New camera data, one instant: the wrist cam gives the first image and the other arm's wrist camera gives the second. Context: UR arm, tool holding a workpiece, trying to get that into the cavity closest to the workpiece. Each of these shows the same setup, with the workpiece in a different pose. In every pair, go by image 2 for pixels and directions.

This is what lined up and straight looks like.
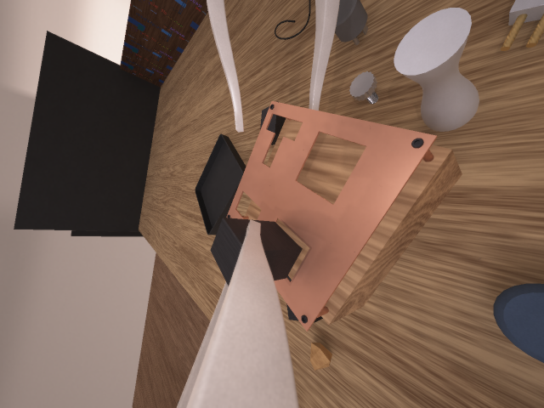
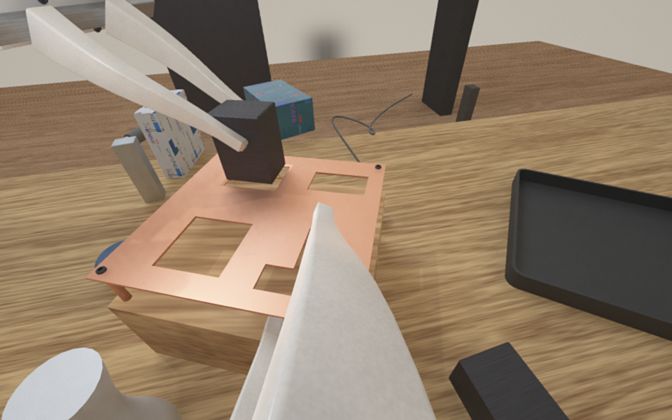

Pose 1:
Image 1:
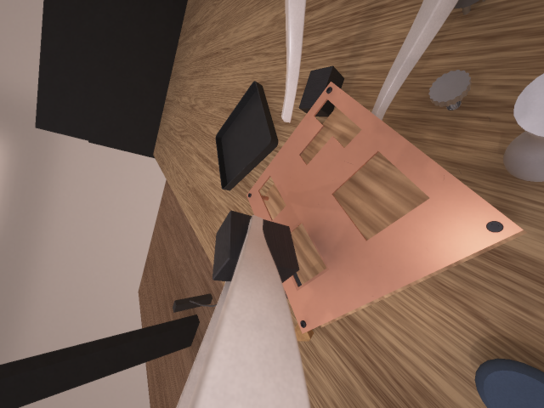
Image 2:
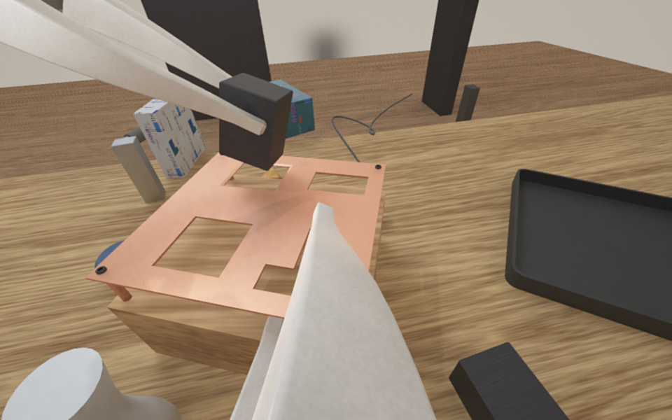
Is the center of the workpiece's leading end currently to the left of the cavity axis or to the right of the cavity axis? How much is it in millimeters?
Left, 0.1 mm
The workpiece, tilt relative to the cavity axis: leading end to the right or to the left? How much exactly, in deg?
Left, 16°
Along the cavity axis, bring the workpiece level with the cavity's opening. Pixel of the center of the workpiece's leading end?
(257, 174)
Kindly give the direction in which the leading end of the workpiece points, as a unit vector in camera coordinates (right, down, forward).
[-0.26, 0.74, 0.62]

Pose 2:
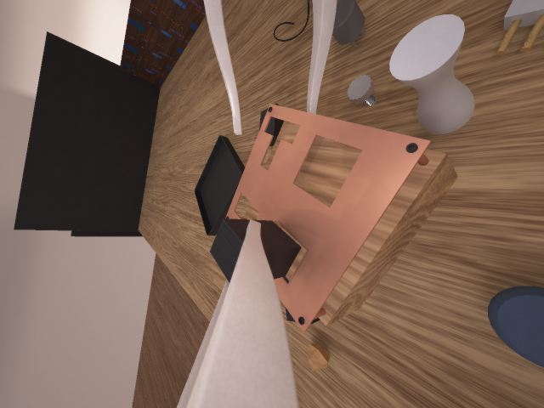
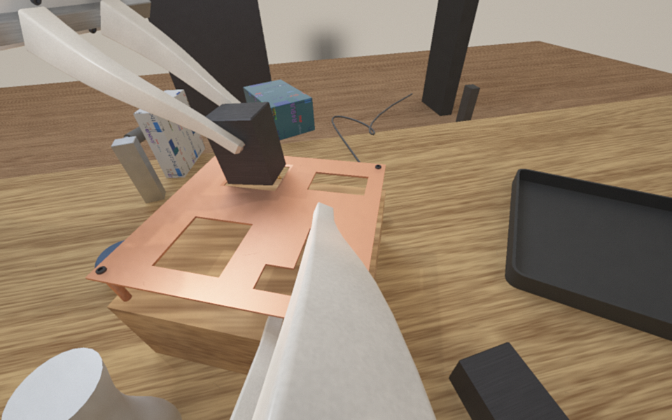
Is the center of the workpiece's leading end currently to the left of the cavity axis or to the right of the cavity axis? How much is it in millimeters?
Right, 0.2 mm
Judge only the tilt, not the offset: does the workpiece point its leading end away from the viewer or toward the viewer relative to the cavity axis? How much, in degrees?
Toward, 2°
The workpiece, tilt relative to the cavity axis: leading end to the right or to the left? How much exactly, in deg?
Right, 5°
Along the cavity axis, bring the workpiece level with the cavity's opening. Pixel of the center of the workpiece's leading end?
(258, 176)
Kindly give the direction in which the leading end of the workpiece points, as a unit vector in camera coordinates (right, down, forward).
[0.12, 0.75, 0.65]
